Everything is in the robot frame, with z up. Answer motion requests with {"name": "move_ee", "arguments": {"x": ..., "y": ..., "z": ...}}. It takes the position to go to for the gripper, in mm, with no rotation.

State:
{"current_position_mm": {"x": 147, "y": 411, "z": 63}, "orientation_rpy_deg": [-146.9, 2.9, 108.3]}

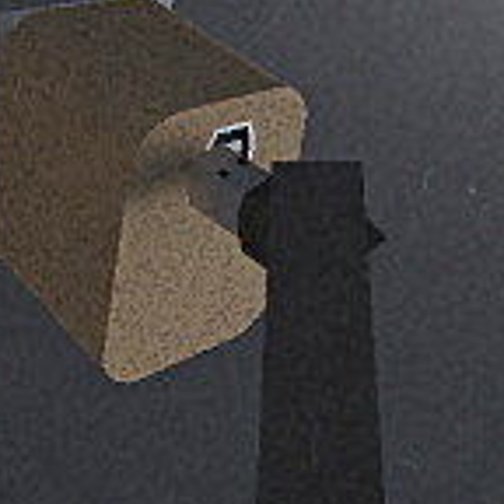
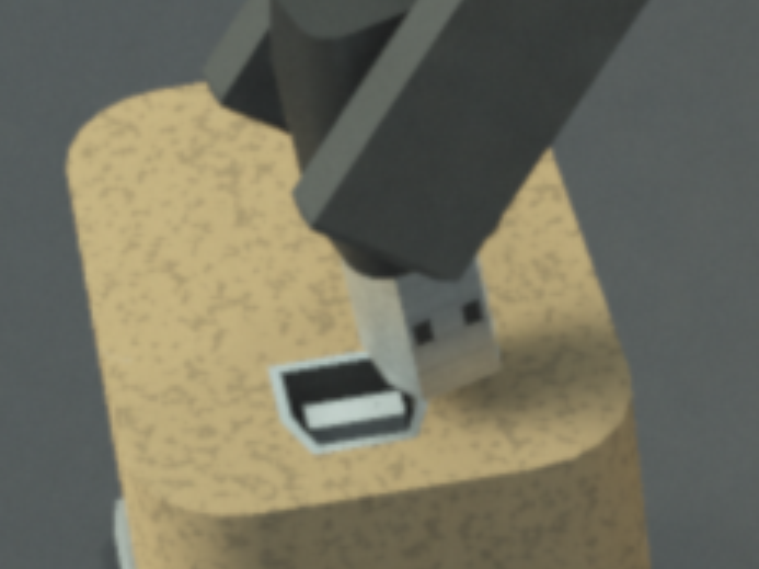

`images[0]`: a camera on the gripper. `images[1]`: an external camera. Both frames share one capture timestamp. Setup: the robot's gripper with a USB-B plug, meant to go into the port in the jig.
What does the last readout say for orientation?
[-146.9, 2.9, 108.3]
